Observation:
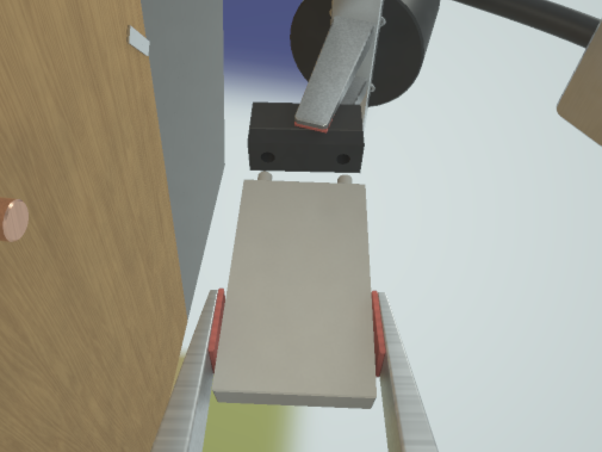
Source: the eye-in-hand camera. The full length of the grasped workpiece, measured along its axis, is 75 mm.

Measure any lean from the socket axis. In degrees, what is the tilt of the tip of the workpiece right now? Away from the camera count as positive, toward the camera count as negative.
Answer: -2°

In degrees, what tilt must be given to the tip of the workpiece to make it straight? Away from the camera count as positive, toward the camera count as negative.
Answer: +2°

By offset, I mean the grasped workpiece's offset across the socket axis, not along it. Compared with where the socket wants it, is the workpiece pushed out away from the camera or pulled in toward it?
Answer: Pulled in
